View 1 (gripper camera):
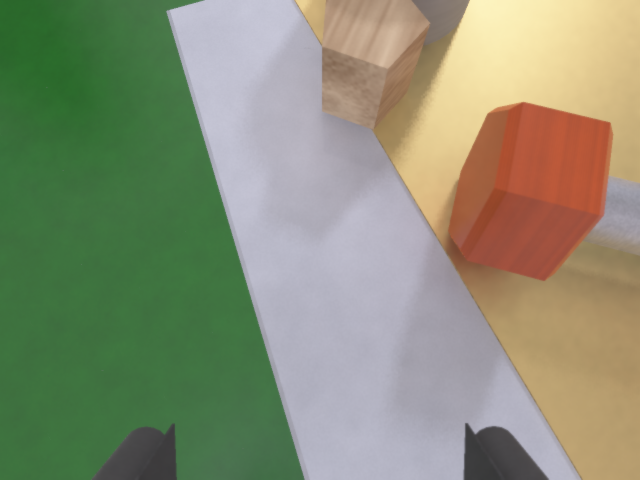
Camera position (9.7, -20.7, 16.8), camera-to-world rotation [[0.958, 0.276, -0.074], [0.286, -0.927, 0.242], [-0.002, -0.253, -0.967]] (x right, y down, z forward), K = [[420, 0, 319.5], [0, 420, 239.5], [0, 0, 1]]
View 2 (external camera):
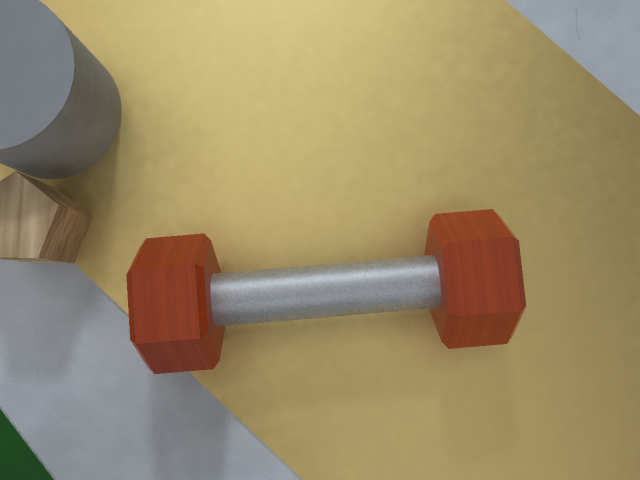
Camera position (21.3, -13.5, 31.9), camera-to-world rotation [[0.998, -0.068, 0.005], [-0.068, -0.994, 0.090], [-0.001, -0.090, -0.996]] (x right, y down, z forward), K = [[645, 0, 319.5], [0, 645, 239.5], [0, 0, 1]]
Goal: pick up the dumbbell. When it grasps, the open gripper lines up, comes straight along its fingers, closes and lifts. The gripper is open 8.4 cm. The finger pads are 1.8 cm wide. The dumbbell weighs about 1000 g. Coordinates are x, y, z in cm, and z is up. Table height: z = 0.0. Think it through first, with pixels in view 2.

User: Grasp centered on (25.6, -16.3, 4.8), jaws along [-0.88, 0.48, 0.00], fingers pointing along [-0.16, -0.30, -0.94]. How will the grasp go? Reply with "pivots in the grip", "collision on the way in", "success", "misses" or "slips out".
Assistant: Open fingertips: (338, 316) and (523, 401)
Their height above the table: 4.8 cm
Way in: clear.
Between the pads: nothing. They close 0.7 cm to the side of it.
Answer: misses
